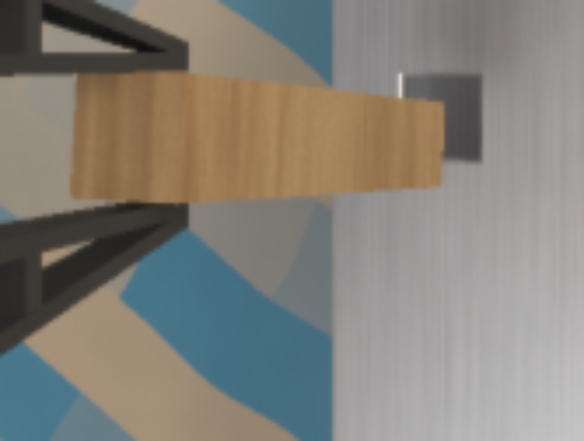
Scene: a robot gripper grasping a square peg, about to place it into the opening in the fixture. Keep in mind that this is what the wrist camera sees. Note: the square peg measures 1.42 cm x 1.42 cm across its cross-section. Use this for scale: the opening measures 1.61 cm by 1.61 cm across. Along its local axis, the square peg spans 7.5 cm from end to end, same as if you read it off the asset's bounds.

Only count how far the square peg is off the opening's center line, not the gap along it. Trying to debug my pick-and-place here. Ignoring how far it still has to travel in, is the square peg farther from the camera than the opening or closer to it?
Closer
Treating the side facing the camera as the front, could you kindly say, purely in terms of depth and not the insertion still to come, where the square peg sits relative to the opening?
In front of it
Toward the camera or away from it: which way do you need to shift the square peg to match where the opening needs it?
Away
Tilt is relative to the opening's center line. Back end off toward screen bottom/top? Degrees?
Toward screen top, 5°
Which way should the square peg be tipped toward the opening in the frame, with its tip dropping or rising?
rising
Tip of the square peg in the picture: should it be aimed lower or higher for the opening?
higher
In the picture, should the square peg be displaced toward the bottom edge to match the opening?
No
